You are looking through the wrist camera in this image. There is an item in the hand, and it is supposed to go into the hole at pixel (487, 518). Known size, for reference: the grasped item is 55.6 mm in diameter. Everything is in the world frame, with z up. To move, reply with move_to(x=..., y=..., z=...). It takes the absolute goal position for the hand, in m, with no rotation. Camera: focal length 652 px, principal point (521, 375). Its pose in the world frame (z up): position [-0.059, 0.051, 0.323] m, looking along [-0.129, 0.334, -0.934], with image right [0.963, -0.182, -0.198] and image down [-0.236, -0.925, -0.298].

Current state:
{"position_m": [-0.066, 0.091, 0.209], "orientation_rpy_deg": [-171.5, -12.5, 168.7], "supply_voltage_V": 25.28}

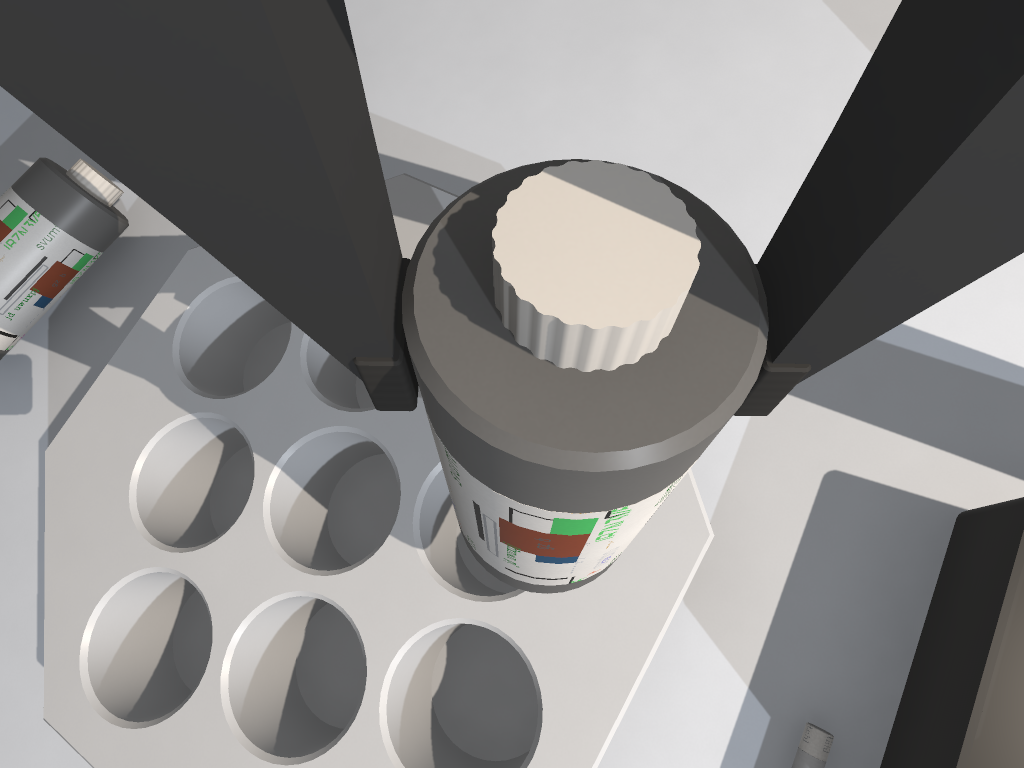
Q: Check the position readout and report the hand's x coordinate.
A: -0.066 m
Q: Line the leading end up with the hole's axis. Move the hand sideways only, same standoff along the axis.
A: move_to(x=-0.095, y=0.096, z=0.209)
